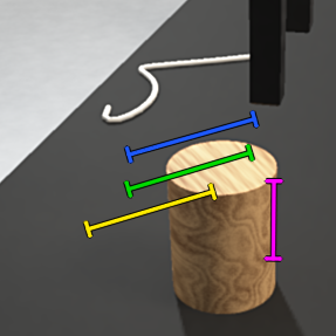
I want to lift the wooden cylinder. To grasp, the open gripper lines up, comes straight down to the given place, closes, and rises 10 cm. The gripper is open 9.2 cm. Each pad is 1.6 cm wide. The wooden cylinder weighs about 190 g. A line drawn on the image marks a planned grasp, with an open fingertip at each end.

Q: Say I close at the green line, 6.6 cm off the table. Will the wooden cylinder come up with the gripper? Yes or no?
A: No
